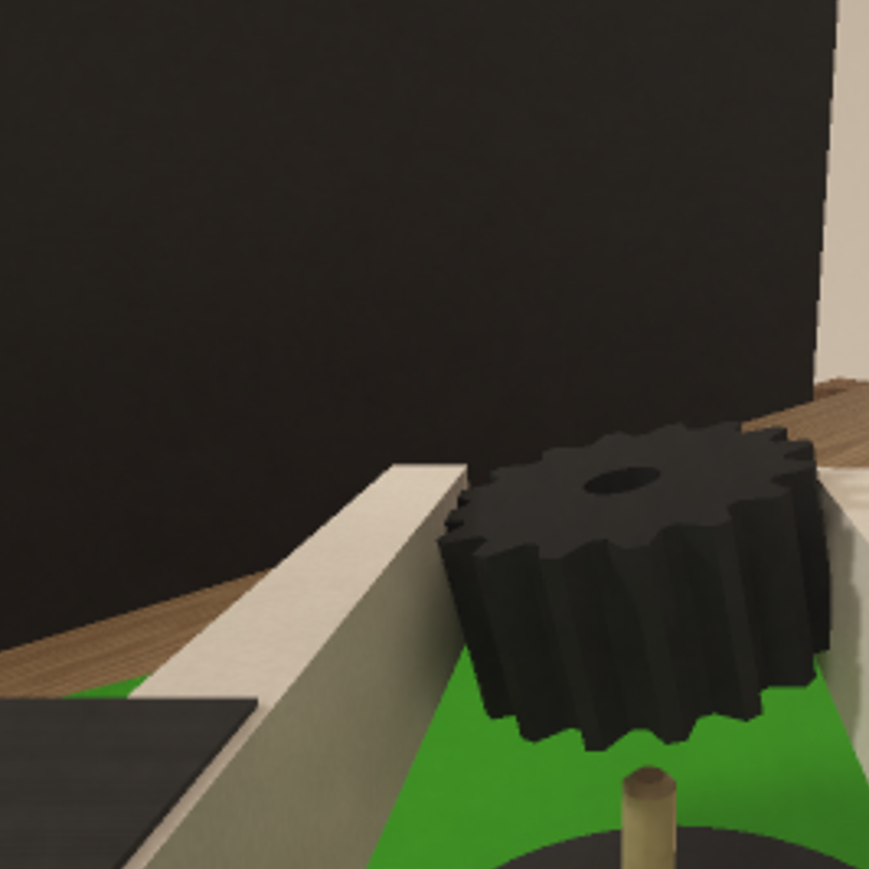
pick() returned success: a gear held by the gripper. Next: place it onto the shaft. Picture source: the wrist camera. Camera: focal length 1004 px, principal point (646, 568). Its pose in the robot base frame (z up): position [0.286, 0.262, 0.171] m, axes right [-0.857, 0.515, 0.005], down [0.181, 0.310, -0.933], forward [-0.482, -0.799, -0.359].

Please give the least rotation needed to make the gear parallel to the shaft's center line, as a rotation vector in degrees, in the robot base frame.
[-4, -10, 0]

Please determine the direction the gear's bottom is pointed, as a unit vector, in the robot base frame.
[-0.17, 0.08, -0.98]

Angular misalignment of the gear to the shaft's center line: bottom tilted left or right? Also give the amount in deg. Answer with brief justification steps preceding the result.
Bottom at (656, 647)
20 mm back along its center line: (628, 508)
If it were straight, that would be at (657, 504)
The difference has a component of 29.8 px left
At about 7.94 px/mm, that's 29.8 / 7.94 = 3.8 mm
Its back end leans asin(3.8 / 20) = 11° that way, so its bottom points right
=> Right, 11°

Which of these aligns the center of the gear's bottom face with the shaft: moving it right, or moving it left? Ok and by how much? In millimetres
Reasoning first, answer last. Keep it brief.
Bottom at (656, 647), shaft at (649, 774)
Gap along the axis ≈ 19.4 mm
Pushed straight on, it lands at (655, 773)
Its miss has a component of 6.2 px right
Scale that way ≈ 7.14 px/mm
Offset = 6.2 / 7.14 = 0.9 mm
=> Left, 0.9 mm

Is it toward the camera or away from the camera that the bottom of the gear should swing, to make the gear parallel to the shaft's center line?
Toward

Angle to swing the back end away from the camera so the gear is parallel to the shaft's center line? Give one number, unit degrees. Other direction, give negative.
2

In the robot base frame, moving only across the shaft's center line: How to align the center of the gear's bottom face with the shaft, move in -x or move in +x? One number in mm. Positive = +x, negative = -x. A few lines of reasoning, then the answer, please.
Move right ≈ -0.9 mm, along [-0.85, 0.52, 0.00]
Move away from the camera ≈ -0.3 mm, along [-0.52, -0.85, 0.00]
x: -0.9 × -0.85 + -0.3 × -0.52 = 0.9 mm
=> 0.9

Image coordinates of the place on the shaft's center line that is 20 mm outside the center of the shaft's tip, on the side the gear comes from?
(650, 645)

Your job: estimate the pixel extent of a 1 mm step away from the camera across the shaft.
3.9

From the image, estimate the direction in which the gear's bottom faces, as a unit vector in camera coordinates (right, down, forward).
[0.18, 0.91, 0.38]

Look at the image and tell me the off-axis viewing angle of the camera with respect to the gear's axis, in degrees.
63°

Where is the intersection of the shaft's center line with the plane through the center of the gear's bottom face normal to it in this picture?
(650, 648)

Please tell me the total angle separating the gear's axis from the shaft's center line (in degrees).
11°
